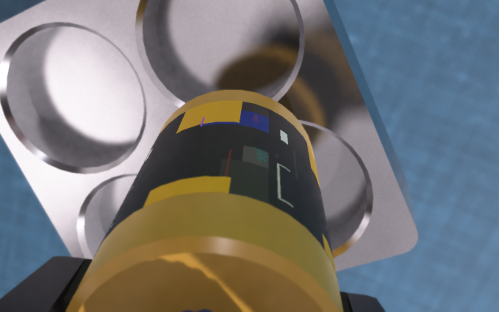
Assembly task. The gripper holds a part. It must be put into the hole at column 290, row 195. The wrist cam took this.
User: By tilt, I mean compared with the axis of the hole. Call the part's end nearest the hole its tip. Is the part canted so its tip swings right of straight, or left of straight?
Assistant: Left

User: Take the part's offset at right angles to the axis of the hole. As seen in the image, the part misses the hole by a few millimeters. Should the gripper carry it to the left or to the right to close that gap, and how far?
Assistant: To the right, 23.7 mm

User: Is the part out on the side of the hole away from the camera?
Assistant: No

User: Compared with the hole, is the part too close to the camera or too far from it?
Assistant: Too close
